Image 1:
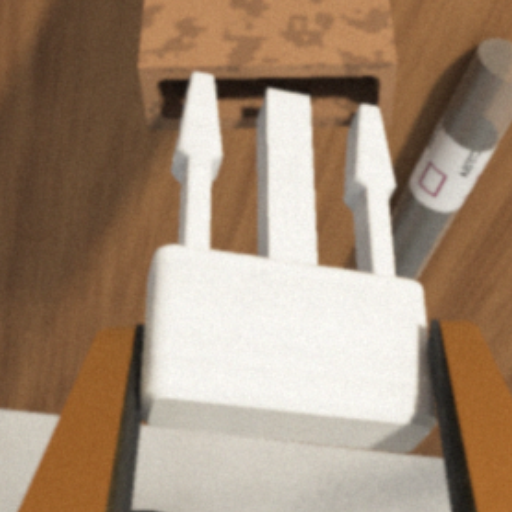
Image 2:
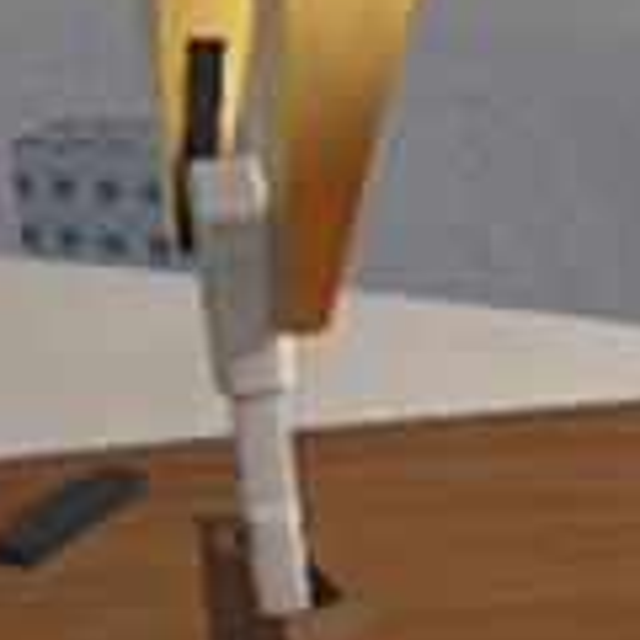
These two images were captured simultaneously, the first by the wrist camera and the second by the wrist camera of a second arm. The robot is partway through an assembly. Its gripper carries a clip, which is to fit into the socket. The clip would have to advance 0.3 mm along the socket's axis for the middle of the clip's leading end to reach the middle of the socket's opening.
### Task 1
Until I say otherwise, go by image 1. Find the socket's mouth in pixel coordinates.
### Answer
(269, 97)
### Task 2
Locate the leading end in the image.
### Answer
(282, 106)
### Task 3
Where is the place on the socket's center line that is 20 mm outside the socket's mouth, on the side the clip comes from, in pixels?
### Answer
(271, 204)
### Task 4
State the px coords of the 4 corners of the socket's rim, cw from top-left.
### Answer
(155, 79), (381, 75), (377, 115), (161, 119)
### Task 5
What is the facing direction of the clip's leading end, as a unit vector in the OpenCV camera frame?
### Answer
[-0.03, -0.85, 0.53]
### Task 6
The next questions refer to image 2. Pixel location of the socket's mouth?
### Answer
(279, 558)
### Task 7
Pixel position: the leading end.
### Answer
(275, 563)
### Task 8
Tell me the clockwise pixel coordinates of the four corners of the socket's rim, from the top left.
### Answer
(216, 519), (264, 508), (348, 601), (295, 613)
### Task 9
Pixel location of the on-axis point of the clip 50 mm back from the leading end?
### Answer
(227, 194)
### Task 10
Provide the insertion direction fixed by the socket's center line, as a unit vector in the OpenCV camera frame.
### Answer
[0.06, 0.87, 0.49]
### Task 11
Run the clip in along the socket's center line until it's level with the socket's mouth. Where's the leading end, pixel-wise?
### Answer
(275, 566)
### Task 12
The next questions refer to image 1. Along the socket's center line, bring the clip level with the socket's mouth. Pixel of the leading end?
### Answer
(282, 104)
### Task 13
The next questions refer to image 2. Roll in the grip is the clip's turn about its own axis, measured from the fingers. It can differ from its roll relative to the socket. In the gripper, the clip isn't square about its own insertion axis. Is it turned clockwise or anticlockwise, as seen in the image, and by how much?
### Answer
clockwise, 15.6°
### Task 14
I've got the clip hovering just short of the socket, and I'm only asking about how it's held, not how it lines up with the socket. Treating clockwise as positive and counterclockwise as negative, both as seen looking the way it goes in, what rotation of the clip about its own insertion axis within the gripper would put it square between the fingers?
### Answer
-15.6°
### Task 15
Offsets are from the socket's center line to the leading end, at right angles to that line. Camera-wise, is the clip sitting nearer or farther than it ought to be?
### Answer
nearer
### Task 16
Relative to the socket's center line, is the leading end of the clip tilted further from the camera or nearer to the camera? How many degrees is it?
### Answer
further, 0.6°
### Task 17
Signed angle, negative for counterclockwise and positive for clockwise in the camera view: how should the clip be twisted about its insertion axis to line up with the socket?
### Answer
-15.4°
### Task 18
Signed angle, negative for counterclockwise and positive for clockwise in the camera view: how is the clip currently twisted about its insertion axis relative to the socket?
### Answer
15.4°
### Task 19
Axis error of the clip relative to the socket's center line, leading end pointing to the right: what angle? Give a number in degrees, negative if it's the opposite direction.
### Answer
2.7
